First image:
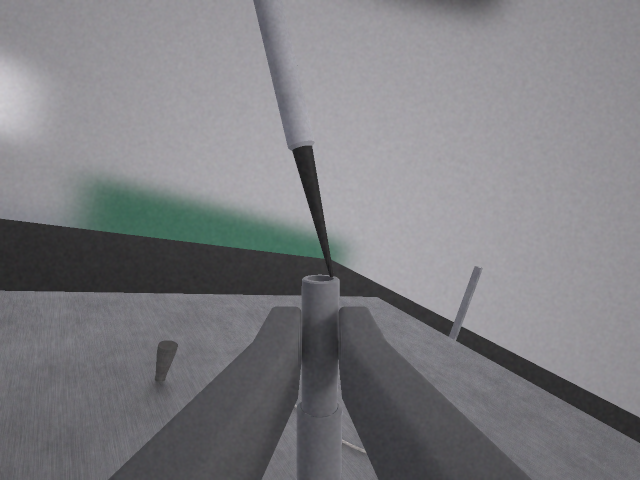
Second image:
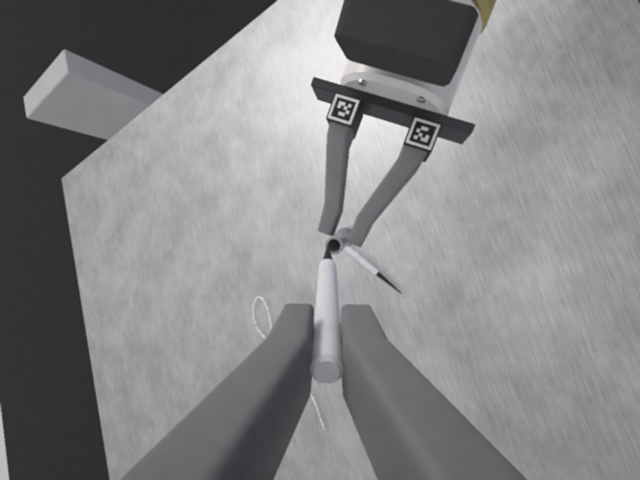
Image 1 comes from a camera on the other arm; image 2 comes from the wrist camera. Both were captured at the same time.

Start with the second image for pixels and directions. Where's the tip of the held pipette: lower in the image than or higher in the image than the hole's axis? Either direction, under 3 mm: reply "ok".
ok
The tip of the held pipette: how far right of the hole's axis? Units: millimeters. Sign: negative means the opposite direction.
-3.6
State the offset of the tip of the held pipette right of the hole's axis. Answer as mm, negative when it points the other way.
-3.6
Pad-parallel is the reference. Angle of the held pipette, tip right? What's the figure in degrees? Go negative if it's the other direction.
0
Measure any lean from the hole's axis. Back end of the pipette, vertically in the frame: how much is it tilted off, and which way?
6°, down
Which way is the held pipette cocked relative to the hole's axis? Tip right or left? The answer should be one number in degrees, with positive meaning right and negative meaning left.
-12
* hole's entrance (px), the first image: [320, 278]
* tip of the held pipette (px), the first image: [331, 276]
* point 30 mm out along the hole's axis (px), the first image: [321, 176]
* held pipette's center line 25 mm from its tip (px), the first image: [313, 195]
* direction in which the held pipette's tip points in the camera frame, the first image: [0.23, 0.97, 0.06]
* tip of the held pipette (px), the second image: [327, 245]
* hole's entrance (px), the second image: [333, 245]
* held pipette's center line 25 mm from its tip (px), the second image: [327, 257]
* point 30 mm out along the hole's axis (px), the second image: [322, 254]
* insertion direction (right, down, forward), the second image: [0.24, -0.13, 0.96]
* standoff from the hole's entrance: 0.3 mm
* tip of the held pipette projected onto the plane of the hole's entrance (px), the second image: [328, 245]
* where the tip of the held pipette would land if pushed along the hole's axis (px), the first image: [331, 277]
